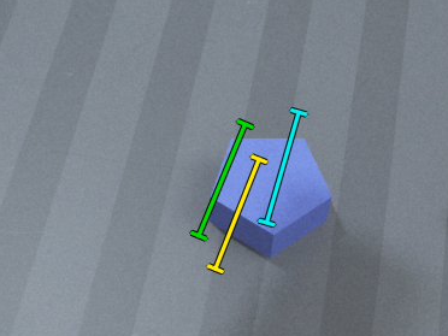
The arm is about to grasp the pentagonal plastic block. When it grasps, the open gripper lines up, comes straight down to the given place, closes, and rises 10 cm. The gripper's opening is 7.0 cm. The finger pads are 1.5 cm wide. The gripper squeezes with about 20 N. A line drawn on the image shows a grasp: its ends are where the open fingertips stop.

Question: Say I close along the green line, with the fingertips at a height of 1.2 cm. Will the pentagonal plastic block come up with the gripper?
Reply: Yes.
